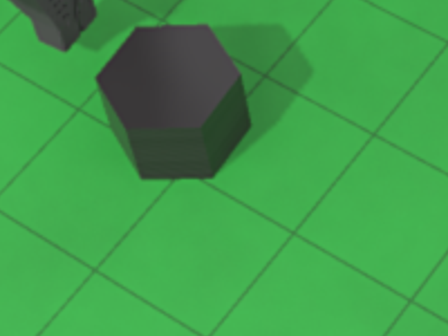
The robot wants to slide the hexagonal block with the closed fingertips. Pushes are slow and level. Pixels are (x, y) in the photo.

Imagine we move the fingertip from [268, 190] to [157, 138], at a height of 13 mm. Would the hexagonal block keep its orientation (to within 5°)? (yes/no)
no
